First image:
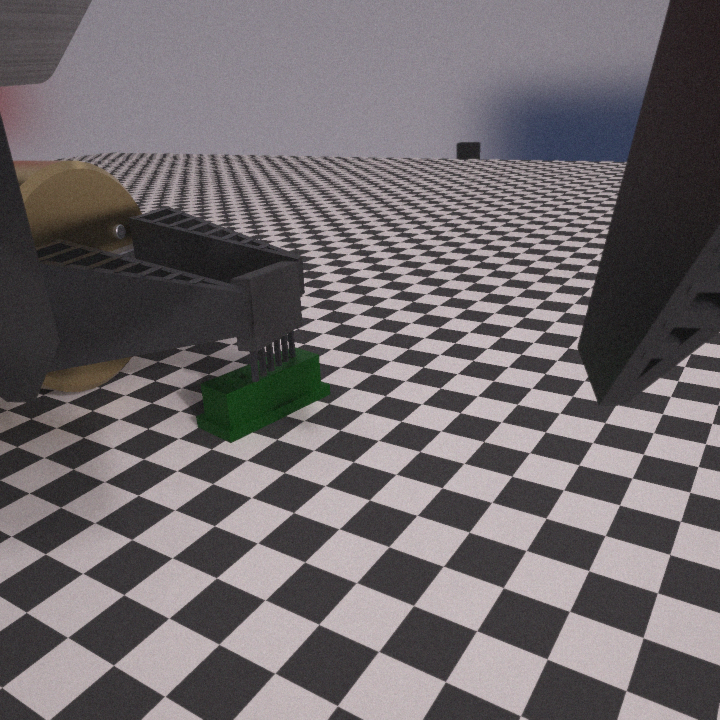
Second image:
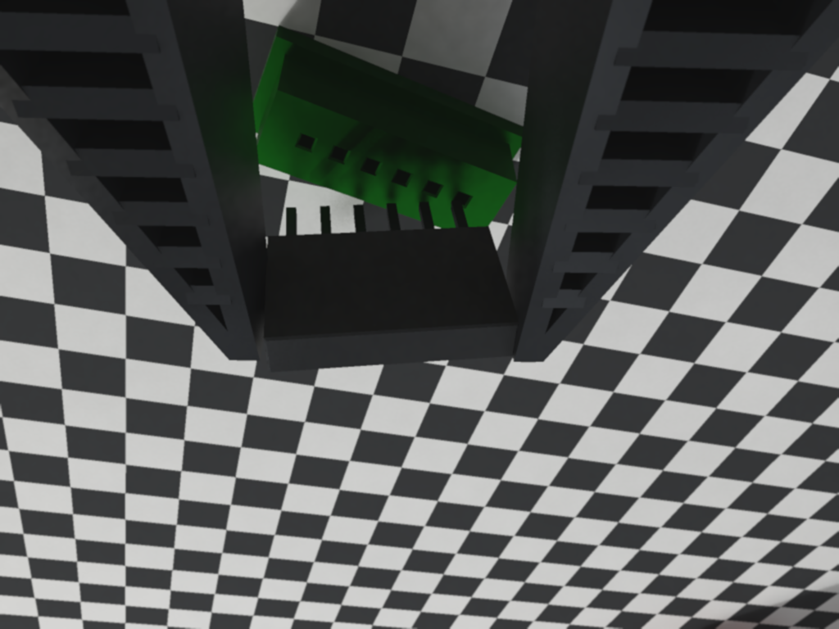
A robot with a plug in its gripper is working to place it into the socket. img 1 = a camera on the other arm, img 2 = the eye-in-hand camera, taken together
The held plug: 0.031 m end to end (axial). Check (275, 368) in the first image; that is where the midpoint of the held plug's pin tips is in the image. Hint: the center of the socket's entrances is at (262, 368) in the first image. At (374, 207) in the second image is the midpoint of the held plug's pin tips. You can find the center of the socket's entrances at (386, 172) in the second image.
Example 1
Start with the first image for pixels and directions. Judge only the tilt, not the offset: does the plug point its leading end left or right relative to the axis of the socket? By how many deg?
1° left

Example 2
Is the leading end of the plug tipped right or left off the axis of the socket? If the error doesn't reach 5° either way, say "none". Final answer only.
none
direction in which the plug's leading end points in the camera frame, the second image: [-0.13, -0.67, 0.73]

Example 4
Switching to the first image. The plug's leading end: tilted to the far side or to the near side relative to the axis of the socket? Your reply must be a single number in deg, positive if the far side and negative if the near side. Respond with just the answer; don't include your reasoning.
-6
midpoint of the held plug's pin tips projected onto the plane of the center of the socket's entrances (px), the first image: (275, 372)

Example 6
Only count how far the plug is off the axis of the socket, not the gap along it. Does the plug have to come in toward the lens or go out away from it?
out

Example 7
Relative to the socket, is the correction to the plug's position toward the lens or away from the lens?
Away from the lens
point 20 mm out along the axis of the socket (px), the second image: (386, 258)
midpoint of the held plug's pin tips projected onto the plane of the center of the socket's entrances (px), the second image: (374, 202)

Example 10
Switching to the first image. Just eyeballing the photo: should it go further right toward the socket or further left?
It should go further left.
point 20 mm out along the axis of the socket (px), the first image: (255, 308)
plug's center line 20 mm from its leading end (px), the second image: (386, 292)

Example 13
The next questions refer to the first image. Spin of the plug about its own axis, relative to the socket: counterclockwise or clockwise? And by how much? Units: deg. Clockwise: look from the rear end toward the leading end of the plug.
23° counterclockwise
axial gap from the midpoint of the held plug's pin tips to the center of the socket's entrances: 1.4 mm
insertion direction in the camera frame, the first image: [0.05, 0.92, 0.38]
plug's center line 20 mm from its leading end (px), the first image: (269, 305)
